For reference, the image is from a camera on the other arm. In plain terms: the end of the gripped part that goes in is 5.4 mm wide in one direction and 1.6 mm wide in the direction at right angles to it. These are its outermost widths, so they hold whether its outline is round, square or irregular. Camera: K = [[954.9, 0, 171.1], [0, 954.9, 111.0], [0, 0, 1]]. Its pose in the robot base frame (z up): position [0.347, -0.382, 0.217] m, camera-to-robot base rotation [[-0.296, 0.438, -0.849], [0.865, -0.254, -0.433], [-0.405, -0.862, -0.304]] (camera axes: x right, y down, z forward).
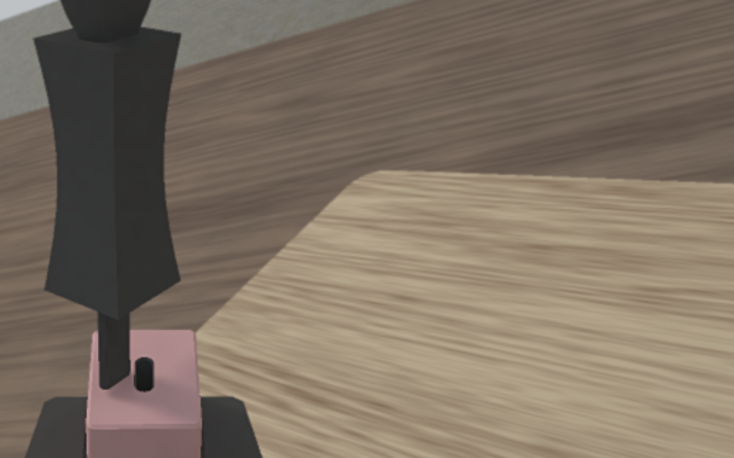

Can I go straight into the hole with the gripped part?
Not yet. Tilt the gripped part's back end 10° toward the viewer, pivoting on its tip. Twist it 39° anticlockwise, as seen from its back end. Shift the gripped part 3.8 mm to the right and 1.6 mm away from the viewer. Then guide it straight in.
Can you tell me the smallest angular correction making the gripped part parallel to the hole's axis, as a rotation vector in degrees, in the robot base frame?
[-4, 9, -4]
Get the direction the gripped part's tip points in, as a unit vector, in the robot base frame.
[0.17, -0.37, -0.91]
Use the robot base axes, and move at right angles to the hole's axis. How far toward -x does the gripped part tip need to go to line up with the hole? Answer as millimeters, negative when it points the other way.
2.8
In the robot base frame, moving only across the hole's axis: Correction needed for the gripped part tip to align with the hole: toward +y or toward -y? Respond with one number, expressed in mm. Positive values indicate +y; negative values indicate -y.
2.7
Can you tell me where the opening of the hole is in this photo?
(144, 374)
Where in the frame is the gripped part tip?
(115, 380)
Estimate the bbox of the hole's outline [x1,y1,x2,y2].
[136, 358, 152, 390]
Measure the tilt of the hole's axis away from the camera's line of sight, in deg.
47
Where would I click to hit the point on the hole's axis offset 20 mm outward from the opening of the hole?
(144, 248)
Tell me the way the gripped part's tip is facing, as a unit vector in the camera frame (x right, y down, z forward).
[0.00, 0.95, 0.30]
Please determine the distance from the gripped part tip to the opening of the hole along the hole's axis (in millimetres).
0.6
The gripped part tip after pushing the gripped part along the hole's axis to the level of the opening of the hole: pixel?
(115, 383)
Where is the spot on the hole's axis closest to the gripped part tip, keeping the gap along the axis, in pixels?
(144, 370)
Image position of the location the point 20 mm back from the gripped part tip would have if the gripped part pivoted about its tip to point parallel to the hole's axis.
(113, 252)
